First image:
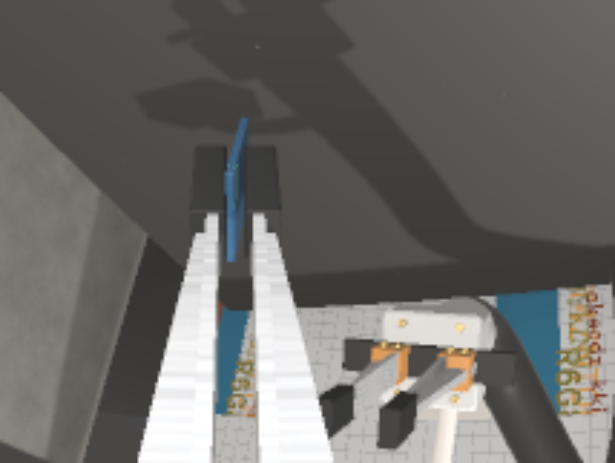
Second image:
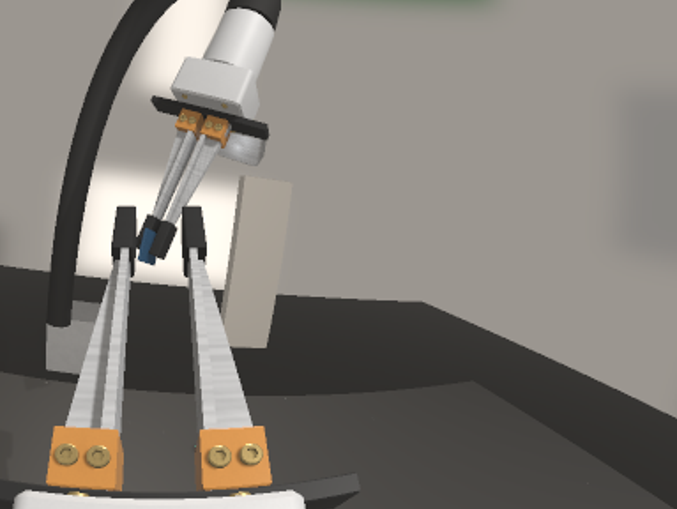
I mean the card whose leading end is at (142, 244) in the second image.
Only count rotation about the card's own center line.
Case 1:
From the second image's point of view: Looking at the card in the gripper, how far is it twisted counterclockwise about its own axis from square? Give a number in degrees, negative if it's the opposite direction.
10
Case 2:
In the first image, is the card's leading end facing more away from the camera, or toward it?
away
